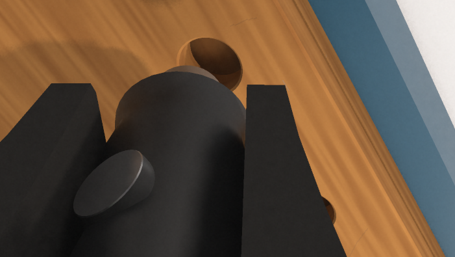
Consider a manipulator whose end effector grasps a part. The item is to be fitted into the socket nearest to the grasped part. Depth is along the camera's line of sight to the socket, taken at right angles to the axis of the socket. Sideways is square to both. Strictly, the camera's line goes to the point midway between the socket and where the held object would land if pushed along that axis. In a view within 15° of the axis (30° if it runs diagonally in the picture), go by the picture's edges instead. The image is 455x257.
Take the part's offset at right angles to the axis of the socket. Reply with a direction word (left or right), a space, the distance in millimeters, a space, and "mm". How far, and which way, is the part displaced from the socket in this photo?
left 0.8 mm
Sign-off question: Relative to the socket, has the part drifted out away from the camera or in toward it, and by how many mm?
In toward the camera, 1.4 mm
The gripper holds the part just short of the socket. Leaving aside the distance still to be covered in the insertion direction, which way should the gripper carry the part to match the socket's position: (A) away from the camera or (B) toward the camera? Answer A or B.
A
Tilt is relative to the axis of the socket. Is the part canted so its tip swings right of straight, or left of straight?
Left
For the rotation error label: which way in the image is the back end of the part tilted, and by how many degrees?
Right, 10°
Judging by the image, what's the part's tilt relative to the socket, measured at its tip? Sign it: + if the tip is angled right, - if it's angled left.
-10°
